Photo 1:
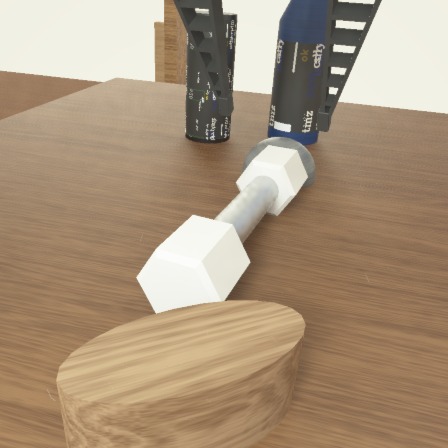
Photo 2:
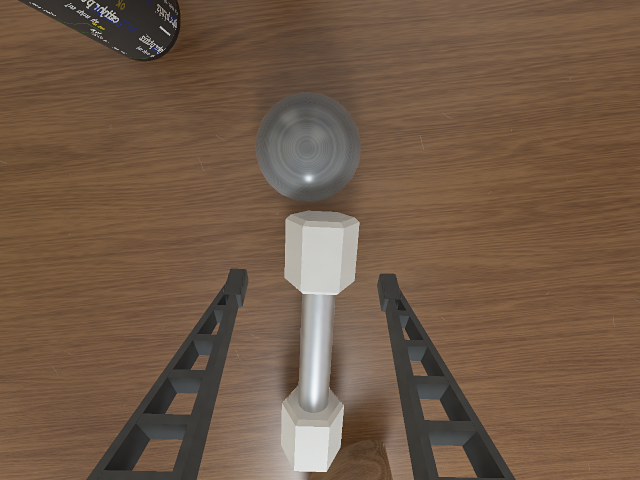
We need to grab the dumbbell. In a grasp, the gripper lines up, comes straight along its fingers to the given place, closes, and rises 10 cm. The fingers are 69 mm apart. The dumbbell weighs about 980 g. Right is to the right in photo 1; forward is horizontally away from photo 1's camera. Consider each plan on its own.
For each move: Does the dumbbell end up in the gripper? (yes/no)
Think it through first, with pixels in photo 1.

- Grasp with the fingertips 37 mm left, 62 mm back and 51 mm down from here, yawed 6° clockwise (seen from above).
Open fingertips: [181, 200] and [268, 224]
Their height above the table: 20 mm
Way in: clear.
The fingers overlap it by 17 mm from their tips.
Width at the pads: 24 mm
Once gripped, the pads press on it head-on.
Weight: about 980 g
Center of mass: [241, 215]
The pads can hold that.
Answer: yes

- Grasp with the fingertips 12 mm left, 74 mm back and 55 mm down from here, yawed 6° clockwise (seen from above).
Open fingertips: [213, 213] and [305, 240]
Their height above the table: 16 mm
Way in: clear.
The fingers overlap it by 21 mm from their tips.
Width at the pads: 24 mm
Once gripped, the pads press on it head-on.
Weight: about 980 g
Center of mass: [241, 215]
The pads can hold that.
Answer: yes
